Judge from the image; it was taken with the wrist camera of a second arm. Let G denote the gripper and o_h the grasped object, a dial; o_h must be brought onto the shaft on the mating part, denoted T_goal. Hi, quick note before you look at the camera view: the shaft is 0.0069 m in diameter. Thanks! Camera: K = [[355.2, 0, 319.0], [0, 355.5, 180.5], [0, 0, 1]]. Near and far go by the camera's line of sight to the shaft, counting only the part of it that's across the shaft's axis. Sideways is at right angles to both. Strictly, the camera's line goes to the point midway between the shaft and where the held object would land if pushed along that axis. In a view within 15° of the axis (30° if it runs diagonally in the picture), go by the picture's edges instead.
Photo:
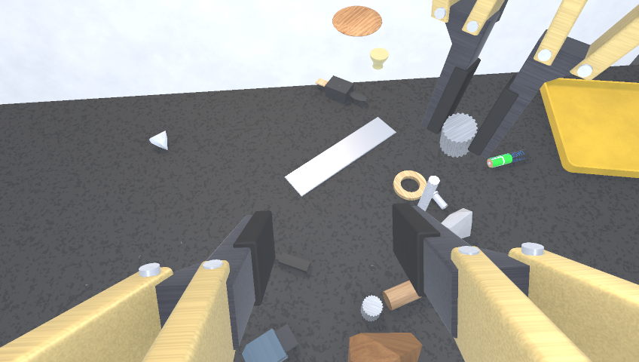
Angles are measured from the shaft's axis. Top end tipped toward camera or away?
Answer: toward
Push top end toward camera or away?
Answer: away
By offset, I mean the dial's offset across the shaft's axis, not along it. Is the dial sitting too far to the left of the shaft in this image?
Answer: No
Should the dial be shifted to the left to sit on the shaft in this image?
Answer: Yes
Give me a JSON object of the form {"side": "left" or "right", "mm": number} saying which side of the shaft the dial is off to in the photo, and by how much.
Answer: {"side": "right", "mm": 2}
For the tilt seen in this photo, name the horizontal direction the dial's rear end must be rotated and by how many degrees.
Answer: Right, 4°
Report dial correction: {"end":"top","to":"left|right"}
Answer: {"end":"top","to":"right"}
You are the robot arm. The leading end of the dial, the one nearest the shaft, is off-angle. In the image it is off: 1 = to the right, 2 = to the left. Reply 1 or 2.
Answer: 1
